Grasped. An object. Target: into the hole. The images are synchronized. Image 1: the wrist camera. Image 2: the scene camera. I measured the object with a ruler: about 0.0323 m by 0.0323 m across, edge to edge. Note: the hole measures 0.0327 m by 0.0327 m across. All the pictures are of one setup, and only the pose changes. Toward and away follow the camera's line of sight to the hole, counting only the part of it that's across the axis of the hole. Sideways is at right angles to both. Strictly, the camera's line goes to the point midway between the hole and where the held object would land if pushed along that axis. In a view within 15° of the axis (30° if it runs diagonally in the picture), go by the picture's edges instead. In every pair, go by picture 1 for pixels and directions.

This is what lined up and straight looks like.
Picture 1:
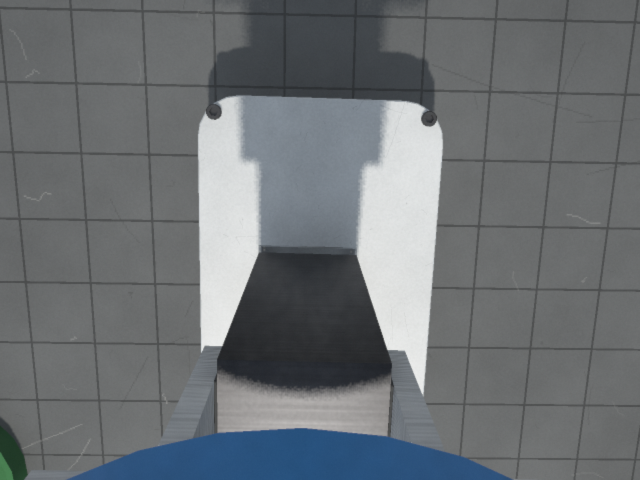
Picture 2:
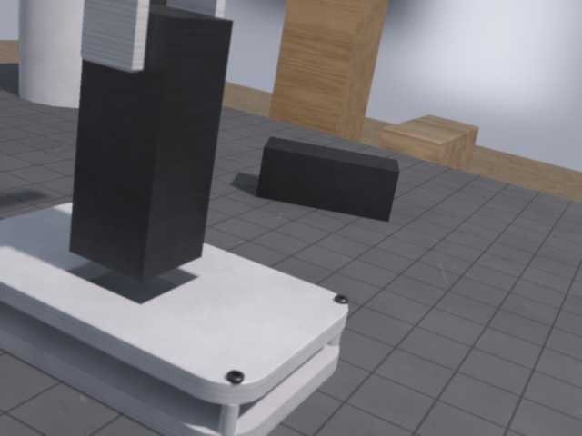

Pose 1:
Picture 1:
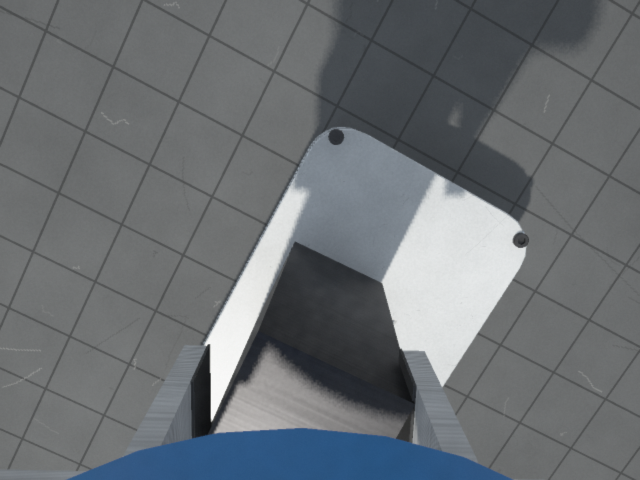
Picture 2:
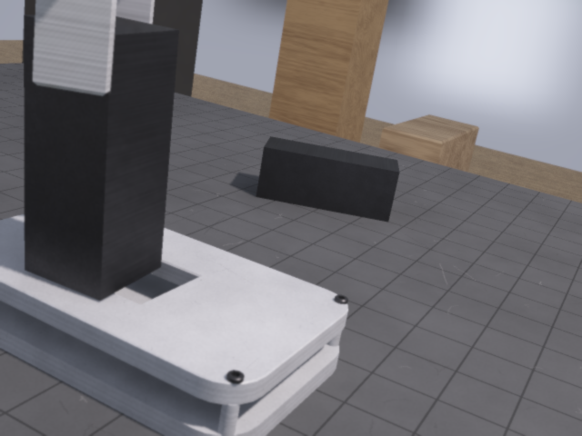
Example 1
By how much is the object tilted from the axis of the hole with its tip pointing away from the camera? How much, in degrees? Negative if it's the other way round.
+2

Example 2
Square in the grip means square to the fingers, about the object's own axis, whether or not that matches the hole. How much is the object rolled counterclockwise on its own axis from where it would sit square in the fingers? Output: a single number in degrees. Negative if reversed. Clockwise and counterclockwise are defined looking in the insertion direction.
-24

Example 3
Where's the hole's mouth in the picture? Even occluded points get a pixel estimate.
(330, 338)

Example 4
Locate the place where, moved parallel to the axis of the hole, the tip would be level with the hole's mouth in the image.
(317, 302)

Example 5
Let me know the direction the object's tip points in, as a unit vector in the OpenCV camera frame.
[0.04, -0.20, 0.98]

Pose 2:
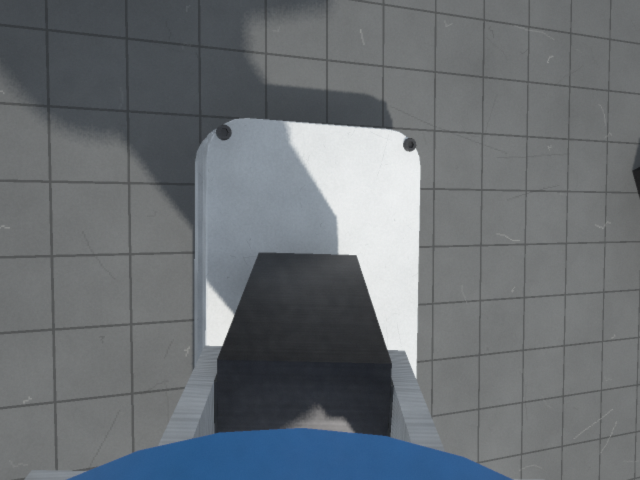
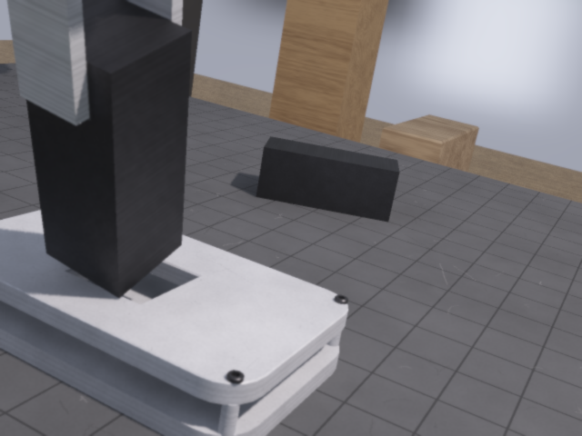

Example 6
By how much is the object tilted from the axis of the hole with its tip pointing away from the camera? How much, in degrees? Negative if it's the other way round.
+14

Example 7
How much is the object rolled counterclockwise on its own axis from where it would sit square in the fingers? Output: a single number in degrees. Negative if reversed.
0

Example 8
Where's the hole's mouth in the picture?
(311, 311)

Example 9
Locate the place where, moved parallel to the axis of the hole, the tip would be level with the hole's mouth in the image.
(297, 296)

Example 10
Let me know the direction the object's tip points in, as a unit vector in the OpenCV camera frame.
[-0.01, -0.22, 0.98]

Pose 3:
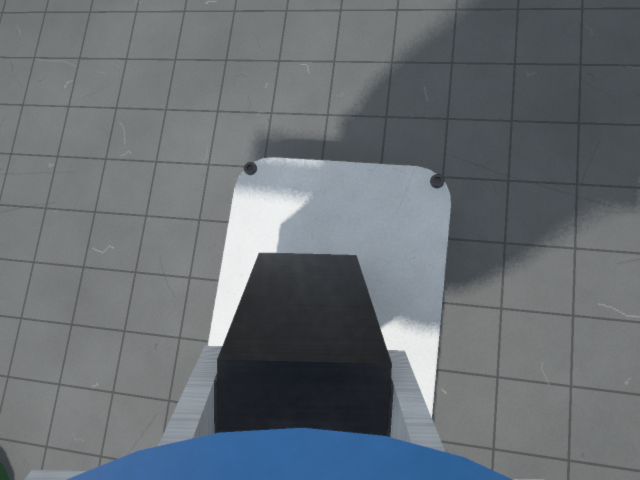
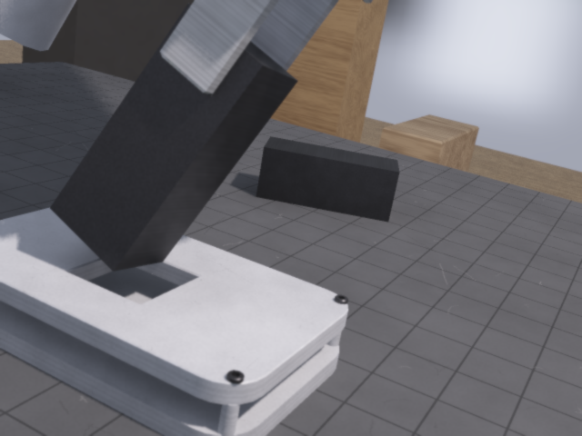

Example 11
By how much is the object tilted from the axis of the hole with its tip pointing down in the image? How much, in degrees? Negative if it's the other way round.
-25

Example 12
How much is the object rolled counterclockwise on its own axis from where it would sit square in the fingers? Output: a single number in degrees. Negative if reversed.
0

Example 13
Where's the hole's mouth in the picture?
(309, 339)

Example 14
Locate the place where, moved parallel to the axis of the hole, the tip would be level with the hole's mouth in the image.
(312, 303)

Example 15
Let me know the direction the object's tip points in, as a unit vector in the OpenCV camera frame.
[-0.01, -0.22, 0.98]
